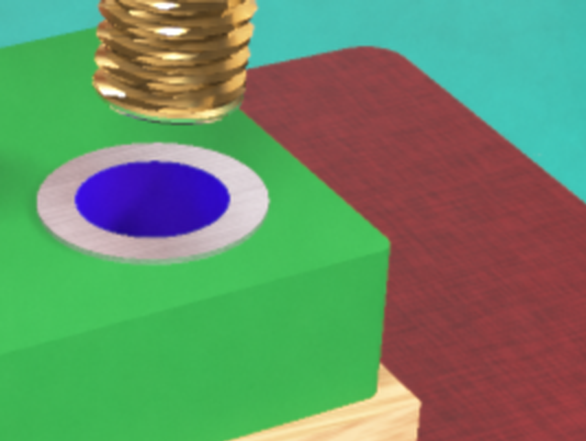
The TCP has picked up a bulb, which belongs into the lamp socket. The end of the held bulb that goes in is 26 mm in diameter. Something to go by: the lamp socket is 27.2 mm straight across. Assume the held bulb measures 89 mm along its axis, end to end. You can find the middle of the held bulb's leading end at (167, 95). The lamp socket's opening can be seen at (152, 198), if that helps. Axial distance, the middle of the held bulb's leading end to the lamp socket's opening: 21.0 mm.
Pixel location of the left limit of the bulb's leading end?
(97, 89)

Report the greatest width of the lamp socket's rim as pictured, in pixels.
155 px

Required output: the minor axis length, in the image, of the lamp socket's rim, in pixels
77 px

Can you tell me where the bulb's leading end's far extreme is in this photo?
(167, 67)

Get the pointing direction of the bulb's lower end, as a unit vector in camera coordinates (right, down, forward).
[-0.07, 0.81, 0.57]

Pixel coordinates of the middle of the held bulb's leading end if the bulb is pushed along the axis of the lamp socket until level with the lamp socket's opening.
(167, 206)

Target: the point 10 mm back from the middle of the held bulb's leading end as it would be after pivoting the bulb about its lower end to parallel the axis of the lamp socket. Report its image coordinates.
(168, 39)

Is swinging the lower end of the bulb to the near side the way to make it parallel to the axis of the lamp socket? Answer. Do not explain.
No

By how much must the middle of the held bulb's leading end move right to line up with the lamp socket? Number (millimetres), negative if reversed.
-2.6

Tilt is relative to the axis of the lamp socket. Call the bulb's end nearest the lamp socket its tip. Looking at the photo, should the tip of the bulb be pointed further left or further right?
It should be pointed further right.

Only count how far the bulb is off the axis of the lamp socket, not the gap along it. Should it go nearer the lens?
No

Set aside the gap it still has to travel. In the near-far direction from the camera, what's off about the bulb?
It's too near the camera.

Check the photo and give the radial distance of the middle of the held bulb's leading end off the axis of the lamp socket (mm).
3.8 mm
